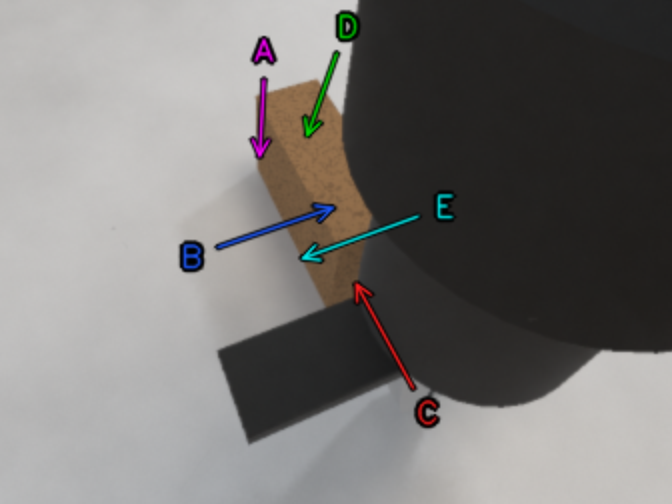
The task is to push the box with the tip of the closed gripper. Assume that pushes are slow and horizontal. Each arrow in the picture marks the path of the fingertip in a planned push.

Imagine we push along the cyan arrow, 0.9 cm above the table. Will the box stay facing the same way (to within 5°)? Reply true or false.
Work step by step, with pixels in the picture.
The push goes from [418, 216] to [303, 258].
In the picture, it goes mostly left.
The center of mass is at [322, 191]. Projected to the push's height, it's at [320, 212].
The push's line passes below the center of mass.
Pushing left, below the center of mass, turns it clockwise.
Answer: false
